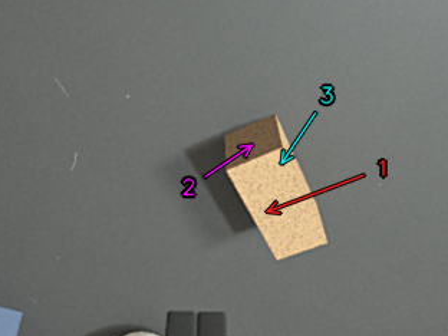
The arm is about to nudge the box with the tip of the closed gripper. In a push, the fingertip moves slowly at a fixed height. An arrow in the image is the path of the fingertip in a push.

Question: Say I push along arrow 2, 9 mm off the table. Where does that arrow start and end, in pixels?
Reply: From (205, 176) to (251, 145)

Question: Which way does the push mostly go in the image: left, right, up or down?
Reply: right

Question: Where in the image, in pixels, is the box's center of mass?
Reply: (276, 189)

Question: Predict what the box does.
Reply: It slides, and turns clockwise by about 30° (seen from above).
